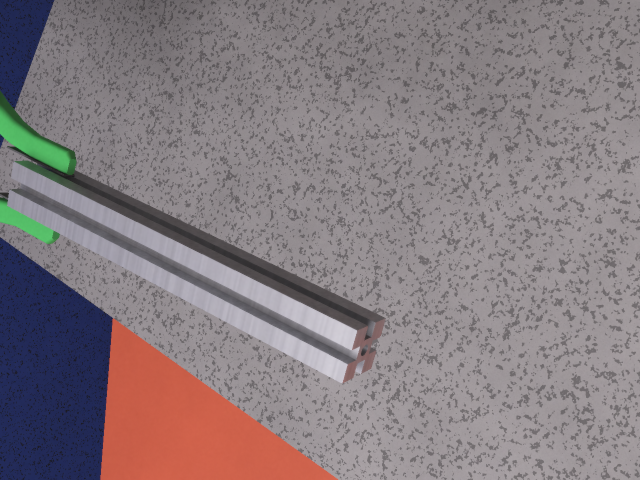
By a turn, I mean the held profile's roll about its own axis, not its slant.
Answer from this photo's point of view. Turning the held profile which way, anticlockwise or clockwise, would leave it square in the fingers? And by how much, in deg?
clockwise, 5 deg
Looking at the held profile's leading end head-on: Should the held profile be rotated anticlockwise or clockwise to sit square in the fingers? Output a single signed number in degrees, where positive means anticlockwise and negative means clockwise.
-5
